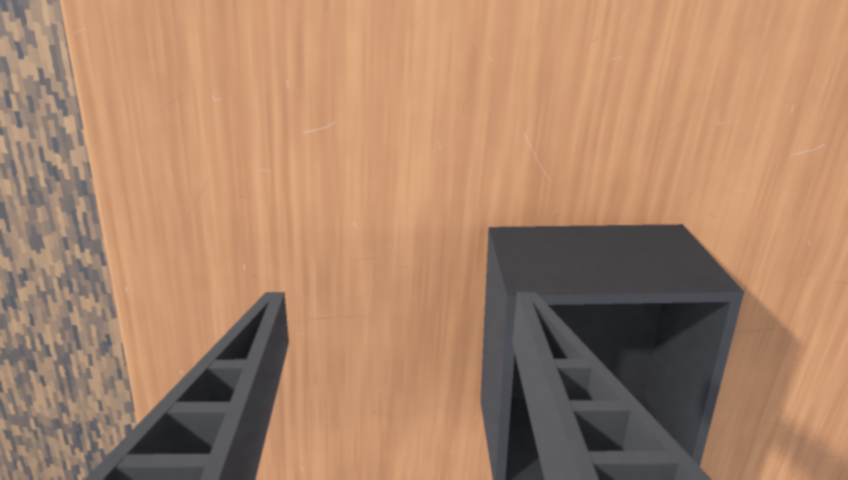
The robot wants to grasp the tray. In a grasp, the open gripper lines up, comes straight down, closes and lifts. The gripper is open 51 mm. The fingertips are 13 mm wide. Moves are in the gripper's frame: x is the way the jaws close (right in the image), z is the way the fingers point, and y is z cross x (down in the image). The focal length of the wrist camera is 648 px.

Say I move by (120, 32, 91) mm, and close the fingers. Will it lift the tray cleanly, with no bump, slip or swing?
No
